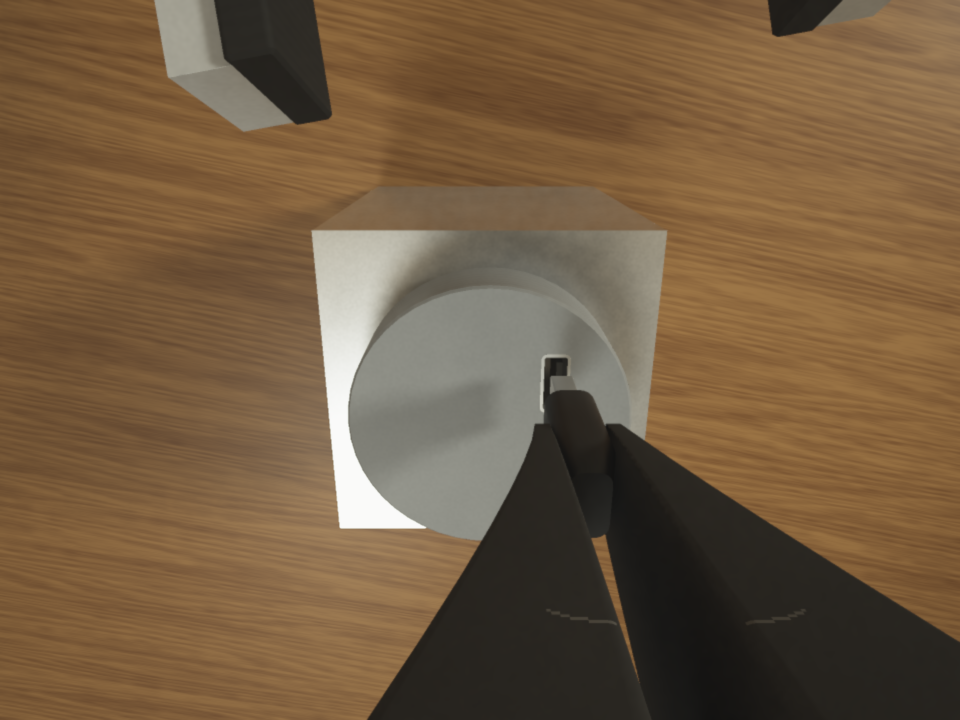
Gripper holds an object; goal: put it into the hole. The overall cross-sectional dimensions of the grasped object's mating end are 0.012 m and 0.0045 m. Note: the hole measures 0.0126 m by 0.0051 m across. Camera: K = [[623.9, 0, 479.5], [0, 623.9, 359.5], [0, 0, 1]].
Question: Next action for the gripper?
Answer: It's lined up and straight, so push it straight in.
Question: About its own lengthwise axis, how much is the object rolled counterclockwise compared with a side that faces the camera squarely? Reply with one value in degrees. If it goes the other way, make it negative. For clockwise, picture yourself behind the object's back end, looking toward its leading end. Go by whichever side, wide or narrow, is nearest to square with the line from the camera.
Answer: -16.8
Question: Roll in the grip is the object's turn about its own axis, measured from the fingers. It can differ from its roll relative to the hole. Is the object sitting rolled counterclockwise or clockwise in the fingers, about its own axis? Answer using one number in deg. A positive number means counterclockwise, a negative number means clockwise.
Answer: 0.0
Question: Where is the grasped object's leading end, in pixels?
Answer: [560, 402]
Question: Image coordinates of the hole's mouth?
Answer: [555, 384]
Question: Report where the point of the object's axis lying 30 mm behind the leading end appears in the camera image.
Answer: [582, 480]
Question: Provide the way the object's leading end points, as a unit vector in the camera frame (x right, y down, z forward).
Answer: [0.00, -0.36, 0.93]
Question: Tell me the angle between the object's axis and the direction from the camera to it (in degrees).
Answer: 26.0 deg
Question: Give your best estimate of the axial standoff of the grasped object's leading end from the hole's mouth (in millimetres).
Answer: 10 mm
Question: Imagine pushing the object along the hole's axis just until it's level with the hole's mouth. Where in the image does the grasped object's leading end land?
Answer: [555, 383]
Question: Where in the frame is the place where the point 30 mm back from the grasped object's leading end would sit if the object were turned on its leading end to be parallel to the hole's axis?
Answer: [582, 480]
